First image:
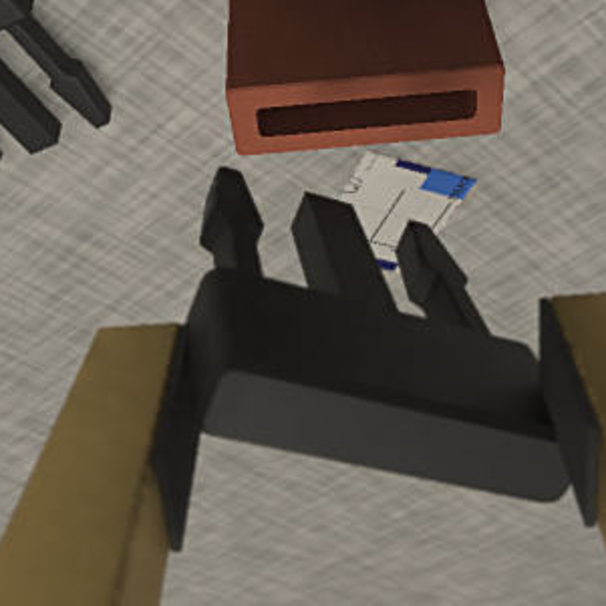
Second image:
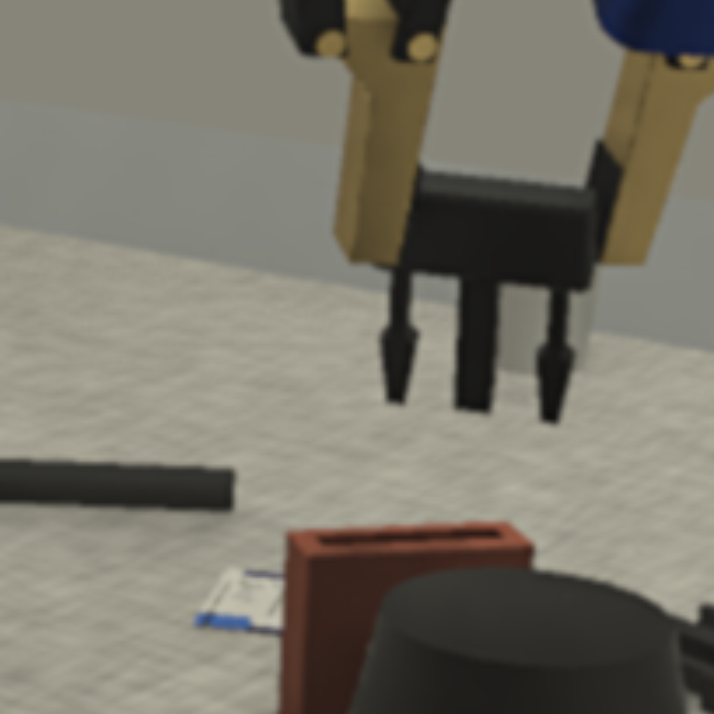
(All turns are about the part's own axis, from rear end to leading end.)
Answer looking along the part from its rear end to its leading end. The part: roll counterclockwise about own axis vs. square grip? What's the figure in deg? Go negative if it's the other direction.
-26
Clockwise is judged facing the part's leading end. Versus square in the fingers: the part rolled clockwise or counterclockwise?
counterclockwise
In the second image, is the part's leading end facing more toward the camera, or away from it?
away
